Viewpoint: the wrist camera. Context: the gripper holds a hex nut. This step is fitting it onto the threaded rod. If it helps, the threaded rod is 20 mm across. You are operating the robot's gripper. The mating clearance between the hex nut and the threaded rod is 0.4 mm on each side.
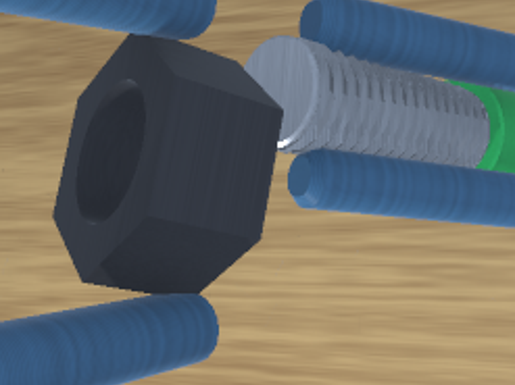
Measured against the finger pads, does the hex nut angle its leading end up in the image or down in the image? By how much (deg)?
down, 14°
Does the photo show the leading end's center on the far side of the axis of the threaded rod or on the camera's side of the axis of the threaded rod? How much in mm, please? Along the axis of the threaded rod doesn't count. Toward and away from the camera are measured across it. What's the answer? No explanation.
camera's side, 7.4 mm
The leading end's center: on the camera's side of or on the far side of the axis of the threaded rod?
camera's side
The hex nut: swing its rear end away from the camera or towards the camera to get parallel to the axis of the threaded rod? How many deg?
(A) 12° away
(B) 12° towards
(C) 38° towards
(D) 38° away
B
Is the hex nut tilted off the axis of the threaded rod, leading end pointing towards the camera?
yes
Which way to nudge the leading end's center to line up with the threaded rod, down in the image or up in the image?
up
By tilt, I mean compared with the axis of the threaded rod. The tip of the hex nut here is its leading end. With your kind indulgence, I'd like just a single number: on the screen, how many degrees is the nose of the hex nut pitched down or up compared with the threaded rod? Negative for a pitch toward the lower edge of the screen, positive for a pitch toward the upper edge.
-5°
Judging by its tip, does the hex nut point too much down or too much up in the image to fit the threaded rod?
down
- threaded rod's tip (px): [273, 91]
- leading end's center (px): [216, 178]
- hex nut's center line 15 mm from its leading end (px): [122, 154]
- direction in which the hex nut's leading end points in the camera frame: [0.74, 0.22, 0.64]
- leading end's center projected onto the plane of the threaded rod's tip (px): [287, 188]
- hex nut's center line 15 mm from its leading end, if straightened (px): [131, 167]
